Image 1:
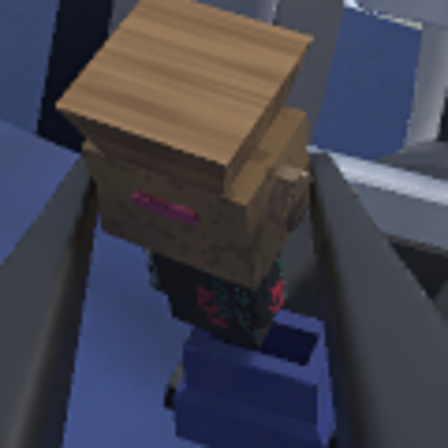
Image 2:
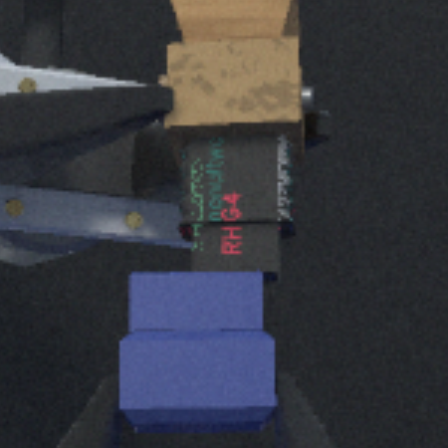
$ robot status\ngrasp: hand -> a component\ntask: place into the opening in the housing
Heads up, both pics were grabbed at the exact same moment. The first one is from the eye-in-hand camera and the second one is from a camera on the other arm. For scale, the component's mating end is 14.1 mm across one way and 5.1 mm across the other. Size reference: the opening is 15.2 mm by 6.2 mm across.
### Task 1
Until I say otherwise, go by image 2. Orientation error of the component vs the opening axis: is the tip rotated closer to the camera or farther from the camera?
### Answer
Closer

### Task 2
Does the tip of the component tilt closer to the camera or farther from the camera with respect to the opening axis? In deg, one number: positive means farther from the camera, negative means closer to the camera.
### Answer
-6

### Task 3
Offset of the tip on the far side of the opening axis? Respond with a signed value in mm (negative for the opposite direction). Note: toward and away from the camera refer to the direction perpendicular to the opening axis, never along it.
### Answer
0.0

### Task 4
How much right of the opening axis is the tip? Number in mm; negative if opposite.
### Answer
+6.4

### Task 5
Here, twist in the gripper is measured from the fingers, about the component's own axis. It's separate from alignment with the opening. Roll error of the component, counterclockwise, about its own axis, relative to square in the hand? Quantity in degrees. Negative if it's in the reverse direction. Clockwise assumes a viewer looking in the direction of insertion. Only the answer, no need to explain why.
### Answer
-29

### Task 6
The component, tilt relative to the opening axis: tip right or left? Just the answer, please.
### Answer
Left
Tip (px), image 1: (222, 322)
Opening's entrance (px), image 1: (264, 336)
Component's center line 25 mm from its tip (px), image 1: (206, 214)
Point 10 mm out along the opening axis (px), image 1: (264, 291)
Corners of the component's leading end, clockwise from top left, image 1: (190, 294), (271, 325), (255, 350), (174, 318)
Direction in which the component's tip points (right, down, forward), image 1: [0.08, 0.69, 0.72]
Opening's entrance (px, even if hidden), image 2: (197, 281)
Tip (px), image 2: (236, 278)
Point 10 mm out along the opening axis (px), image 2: (196, 223)
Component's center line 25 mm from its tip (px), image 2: (237, 144)
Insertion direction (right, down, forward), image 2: [0.01, 0.98, -0.21]
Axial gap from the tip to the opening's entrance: 0.5 mm
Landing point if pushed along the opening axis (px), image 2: (236, 281)
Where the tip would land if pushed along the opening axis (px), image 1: (222, 324)

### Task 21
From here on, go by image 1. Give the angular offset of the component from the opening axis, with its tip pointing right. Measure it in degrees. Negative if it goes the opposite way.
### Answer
+4

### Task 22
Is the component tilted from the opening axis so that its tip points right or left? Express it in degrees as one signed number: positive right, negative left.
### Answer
+4
